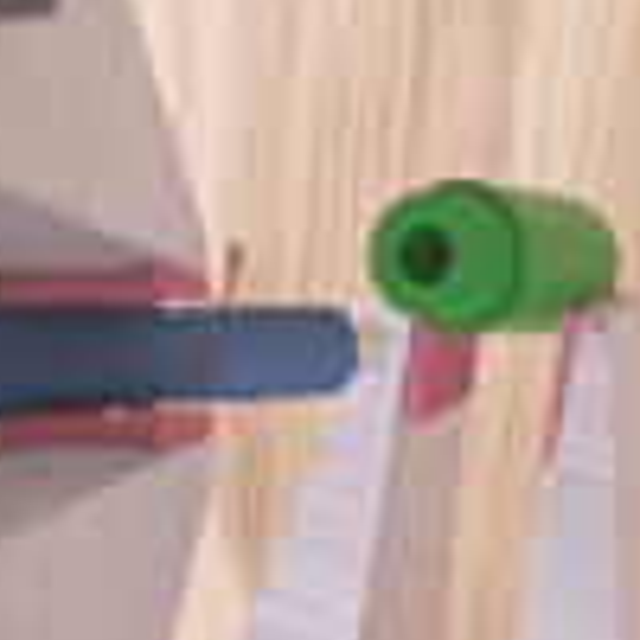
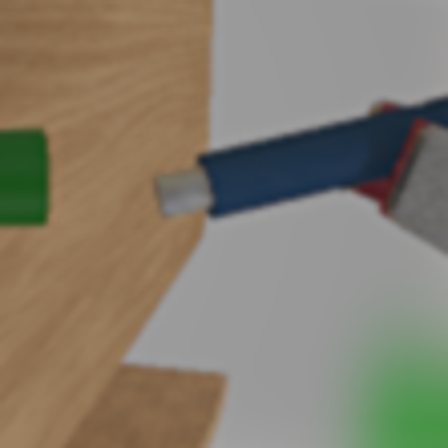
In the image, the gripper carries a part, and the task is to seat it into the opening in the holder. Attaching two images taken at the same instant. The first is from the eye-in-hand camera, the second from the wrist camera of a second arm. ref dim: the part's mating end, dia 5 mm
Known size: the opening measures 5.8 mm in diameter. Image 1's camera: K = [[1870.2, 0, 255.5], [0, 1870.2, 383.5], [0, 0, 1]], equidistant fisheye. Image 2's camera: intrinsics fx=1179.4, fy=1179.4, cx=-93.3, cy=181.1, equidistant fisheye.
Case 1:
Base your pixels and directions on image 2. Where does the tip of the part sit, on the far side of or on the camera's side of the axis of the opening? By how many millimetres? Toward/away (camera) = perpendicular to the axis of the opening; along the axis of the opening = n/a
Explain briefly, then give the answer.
Image 2: tip at [158, 197], opening at [44, 177]
Image 1: tip at [367, 348], opening at [424, 255]
Let g be the gap along the axis, d the offset away from image 2's camera, and s the offset downward in image 2
s ≈ 2.7 mm
In image 2 it looks 13.2 mm out along the axis: 0.99 g - 0.13 d = 13.2
In image 1 it looks 8.3 mm across the axis (down is positive): -0.98 d + 0.17 s = 8.3
Solving: g = 12.3 mm, d = -8.0 mm
Answer: camera's side, 8.0 mm
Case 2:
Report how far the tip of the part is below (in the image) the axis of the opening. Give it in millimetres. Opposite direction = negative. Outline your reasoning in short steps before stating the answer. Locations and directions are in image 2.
Tip at [158, 197], opening at [44, 177]
Gap along the axis ≈ 12.2 mm
Pushed straight in, it lands at [53, 200]
Its miss has a component of 23.2 px down in the image
Scale that way ≈ 8.57 px/mm
Offset = 23.2 / 8.57 = 2.7 mm
Answer: 2.7
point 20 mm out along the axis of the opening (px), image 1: [314, 248]
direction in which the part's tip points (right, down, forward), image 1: [0.69, -0.04, 0.72]
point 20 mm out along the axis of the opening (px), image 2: [204, 173]
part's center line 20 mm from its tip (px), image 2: [320, 160]
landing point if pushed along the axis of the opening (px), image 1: [431, 346]
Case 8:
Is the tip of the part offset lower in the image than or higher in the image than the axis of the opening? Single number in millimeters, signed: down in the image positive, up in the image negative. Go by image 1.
8.3
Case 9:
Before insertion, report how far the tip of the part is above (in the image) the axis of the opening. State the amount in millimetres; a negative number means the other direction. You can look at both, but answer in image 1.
-8.3
